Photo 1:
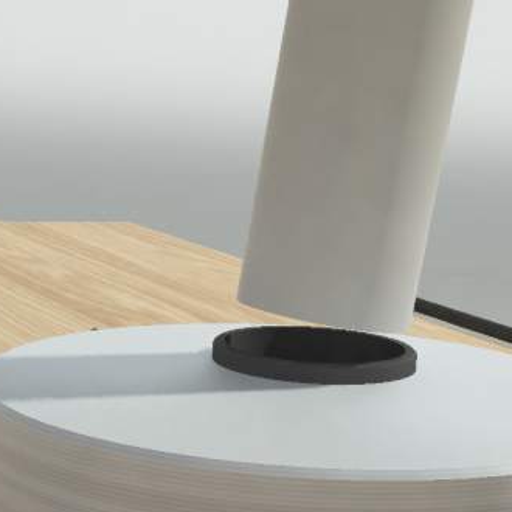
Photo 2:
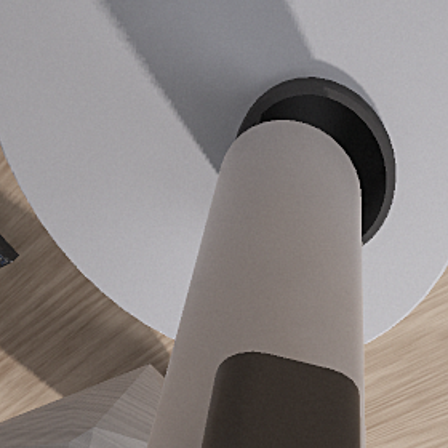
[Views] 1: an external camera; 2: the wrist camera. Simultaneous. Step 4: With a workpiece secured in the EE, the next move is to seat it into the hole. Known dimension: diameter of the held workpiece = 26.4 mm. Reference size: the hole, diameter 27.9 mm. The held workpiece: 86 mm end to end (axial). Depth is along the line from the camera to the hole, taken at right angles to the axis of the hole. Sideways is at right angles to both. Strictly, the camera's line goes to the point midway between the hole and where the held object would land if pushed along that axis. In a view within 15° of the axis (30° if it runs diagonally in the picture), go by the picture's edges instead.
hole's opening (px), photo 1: [315, 344]
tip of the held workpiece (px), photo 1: [322, 314]
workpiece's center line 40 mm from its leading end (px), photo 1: [372, 45]
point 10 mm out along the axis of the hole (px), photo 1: [319, 279]
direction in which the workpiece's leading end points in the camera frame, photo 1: [-0.18, 0.97, 0.17]
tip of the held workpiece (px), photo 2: [290, 199]
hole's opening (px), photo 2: [313, 182]
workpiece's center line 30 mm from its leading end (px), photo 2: [278, 304]
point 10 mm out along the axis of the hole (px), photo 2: [307, 204]
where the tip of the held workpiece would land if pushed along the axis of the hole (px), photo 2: [294, 187]
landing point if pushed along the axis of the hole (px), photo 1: [320, 349]
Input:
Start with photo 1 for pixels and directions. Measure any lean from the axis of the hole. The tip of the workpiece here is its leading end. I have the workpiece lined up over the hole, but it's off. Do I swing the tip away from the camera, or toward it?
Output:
Away from the camera.
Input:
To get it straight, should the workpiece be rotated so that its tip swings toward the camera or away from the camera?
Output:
Away from the camera
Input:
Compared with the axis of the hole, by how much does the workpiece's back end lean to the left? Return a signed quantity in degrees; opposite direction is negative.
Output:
-6.9
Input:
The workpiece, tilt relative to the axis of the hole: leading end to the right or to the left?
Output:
left
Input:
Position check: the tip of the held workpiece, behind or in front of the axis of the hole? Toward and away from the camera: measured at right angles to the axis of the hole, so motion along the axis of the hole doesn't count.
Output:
in front
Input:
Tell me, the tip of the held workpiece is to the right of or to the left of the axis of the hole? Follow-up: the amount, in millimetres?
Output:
right, 0.8 mm
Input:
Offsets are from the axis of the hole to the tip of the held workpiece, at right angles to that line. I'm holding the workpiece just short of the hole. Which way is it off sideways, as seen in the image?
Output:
Right.
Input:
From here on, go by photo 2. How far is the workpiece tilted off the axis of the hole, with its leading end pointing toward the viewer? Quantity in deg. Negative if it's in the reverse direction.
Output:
4.8
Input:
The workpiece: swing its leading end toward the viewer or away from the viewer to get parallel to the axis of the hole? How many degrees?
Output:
away, 4.8°
